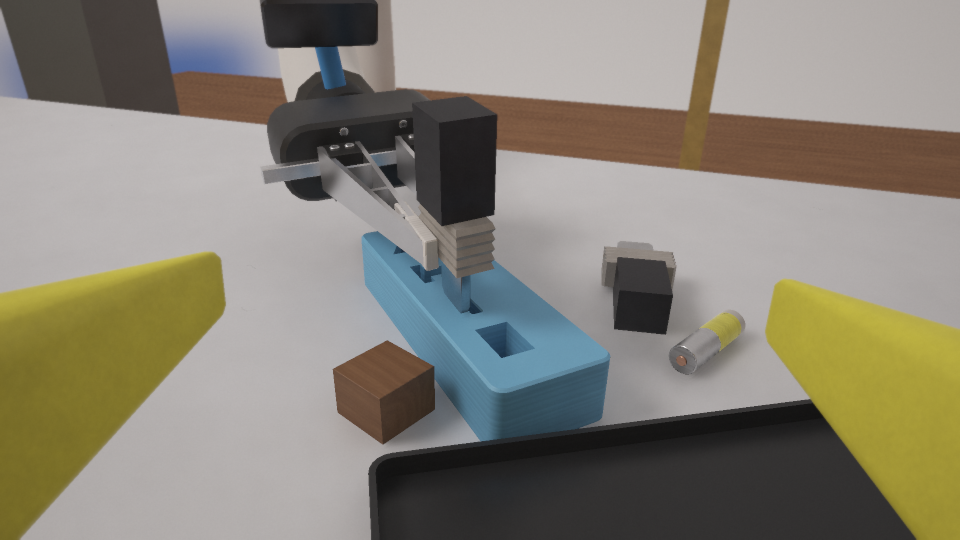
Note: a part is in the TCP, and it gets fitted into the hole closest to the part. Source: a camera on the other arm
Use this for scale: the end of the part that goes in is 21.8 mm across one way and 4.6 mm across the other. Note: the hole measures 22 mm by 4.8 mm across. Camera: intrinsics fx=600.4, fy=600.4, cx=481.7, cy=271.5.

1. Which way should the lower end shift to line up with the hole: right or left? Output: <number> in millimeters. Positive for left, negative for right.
-4.9
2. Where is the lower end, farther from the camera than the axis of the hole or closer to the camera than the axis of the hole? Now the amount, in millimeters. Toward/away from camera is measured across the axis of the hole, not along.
Closer, 2.1 mm
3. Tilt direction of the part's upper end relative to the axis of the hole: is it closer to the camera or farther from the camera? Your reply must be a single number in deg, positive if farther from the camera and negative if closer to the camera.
-5.7
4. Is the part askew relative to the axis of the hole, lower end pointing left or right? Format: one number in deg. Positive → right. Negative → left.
0.4
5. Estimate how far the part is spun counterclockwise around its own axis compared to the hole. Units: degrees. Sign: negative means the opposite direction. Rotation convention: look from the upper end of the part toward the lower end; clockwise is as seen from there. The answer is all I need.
-0.8
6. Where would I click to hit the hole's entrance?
[466, 301]
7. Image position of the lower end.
[455, 301]
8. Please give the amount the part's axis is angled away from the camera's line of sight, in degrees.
55.2°
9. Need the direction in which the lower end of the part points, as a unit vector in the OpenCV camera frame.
[-0.01, 0.85, 0.53]
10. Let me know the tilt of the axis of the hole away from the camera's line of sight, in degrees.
60.9°
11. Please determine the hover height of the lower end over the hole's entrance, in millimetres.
1.0 mm
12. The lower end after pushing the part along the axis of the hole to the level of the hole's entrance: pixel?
[455, 303]
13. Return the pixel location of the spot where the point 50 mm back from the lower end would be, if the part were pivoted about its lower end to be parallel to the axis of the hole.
[455, 196]
